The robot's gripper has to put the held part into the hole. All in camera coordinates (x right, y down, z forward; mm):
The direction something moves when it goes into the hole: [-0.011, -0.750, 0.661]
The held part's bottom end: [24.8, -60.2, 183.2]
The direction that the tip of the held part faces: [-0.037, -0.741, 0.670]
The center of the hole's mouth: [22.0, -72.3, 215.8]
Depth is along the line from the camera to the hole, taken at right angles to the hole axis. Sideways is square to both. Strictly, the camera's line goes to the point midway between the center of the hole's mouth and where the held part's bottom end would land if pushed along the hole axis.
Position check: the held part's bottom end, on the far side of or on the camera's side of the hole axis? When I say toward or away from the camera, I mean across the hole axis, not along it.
camera's side

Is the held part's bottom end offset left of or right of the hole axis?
right

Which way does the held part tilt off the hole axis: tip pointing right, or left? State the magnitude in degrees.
2° left
